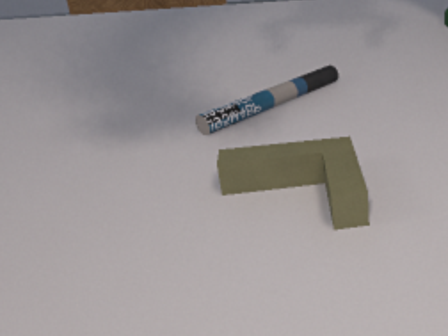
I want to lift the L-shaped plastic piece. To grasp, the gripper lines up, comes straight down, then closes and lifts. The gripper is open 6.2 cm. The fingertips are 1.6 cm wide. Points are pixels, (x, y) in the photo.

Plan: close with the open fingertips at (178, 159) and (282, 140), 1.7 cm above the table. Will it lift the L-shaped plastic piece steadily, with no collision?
No.
